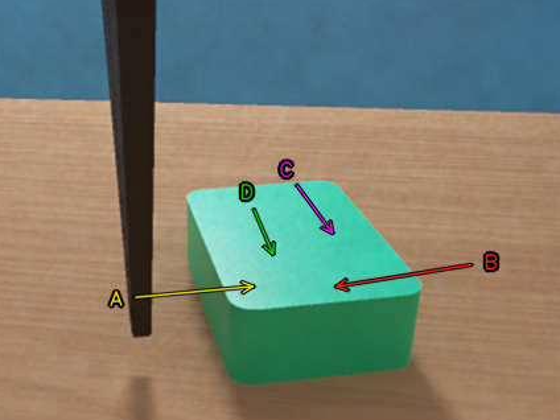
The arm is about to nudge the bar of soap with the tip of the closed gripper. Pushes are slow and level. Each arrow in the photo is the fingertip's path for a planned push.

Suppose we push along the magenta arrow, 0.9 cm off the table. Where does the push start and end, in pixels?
From (296, 185) to (332, 232)

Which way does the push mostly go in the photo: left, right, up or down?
down

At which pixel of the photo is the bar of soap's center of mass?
(288, 270)

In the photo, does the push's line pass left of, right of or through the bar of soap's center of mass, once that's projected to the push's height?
Right of it

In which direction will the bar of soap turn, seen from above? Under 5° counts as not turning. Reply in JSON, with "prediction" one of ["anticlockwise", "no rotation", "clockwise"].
{"prediction": "clockwise"}
